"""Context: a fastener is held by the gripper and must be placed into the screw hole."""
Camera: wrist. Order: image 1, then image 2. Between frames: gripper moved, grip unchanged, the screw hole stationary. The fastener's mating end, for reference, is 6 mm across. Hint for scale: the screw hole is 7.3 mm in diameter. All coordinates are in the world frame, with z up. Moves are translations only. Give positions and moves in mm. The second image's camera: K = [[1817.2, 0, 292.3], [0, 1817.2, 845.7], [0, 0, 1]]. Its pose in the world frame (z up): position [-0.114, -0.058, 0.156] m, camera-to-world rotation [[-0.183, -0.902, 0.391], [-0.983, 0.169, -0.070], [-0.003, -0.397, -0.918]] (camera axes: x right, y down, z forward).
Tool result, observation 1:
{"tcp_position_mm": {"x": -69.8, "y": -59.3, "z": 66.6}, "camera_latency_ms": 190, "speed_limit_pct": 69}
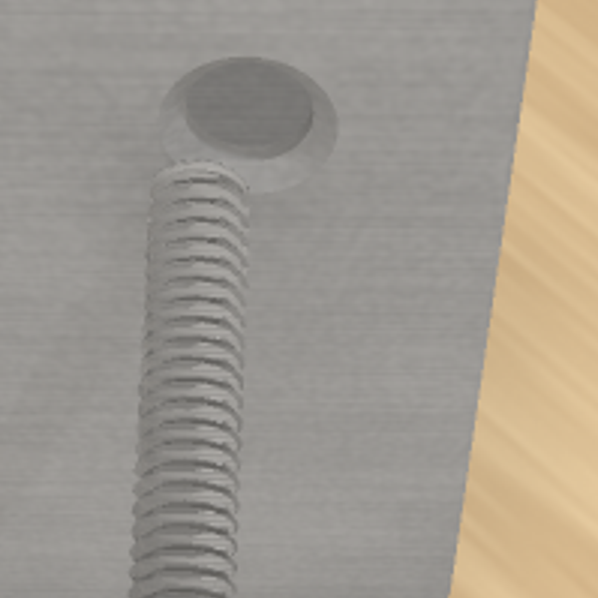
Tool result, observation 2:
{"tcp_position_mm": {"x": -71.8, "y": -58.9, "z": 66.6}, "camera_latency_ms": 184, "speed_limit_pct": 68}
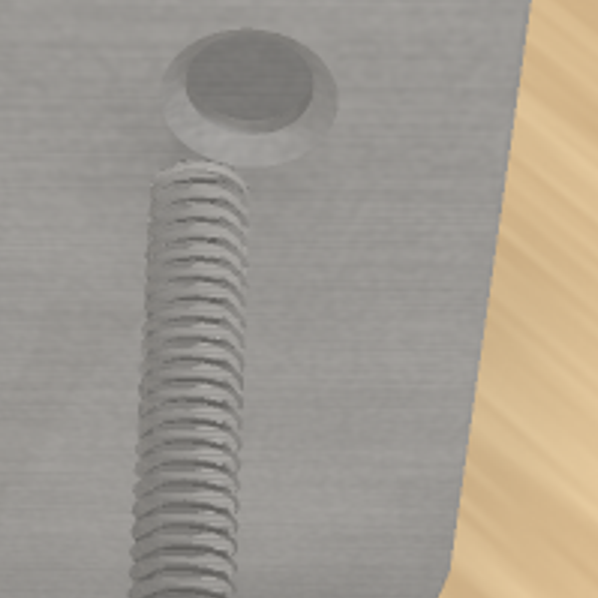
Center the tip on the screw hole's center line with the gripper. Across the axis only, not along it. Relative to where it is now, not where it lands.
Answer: {"x": -0.6, "y": -2.8, "z": 4.0}

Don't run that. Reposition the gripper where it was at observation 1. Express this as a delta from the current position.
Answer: {"x": 2.0, "y": -0.4, "z": 0.0}
